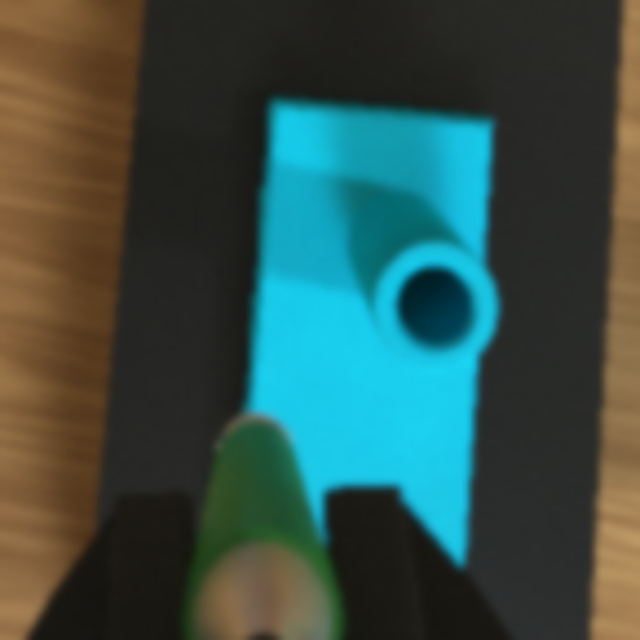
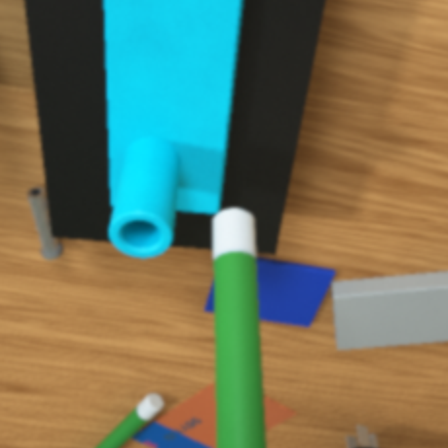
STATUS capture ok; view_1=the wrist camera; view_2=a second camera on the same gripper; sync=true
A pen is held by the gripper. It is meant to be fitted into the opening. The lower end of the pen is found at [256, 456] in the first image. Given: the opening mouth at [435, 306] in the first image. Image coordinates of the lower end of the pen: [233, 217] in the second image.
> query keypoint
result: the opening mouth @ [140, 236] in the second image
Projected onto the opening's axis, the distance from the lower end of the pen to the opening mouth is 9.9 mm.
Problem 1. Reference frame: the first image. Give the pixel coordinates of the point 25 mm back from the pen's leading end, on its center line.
[256, 476]

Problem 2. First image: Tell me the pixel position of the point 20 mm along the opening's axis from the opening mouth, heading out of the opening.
[460, 349]

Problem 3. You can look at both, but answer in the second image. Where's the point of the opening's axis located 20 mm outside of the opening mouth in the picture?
[132, 289]

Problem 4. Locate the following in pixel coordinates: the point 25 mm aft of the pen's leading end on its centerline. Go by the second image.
[236, 306]

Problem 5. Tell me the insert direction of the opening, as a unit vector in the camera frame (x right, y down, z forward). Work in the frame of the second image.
[0.01, -0.67, 0.74]

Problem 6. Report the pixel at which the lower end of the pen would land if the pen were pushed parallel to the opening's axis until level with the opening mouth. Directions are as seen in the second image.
[233, 193]

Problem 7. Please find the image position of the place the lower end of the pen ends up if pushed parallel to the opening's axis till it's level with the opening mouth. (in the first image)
[252, 429]

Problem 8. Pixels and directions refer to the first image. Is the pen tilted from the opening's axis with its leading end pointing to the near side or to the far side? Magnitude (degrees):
15° to the far side

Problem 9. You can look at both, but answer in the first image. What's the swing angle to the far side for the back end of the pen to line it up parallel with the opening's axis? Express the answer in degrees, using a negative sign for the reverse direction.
15

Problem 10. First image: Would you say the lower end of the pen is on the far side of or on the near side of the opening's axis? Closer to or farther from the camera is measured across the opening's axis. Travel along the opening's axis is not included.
Far side

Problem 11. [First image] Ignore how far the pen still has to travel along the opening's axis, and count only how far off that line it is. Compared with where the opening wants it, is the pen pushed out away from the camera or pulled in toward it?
Pushed out

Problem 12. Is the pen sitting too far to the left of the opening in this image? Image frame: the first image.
Yes

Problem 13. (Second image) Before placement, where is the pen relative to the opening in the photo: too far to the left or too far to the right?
It's too far to the right.
